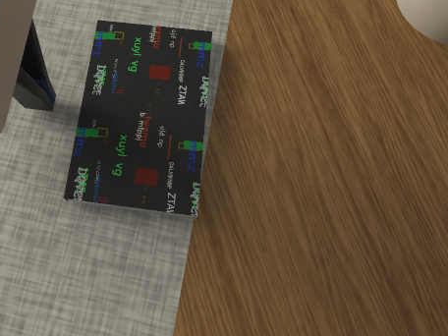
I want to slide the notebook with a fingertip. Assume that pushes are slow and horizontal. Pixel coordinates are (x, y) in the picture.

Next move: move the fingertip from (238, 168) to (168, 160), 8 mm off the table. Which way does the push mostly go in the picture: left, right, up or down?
left

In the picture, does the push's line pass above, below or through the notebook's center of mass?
Below it

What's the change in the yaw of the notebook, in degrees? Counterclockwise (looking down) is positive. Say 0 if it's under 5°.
-16
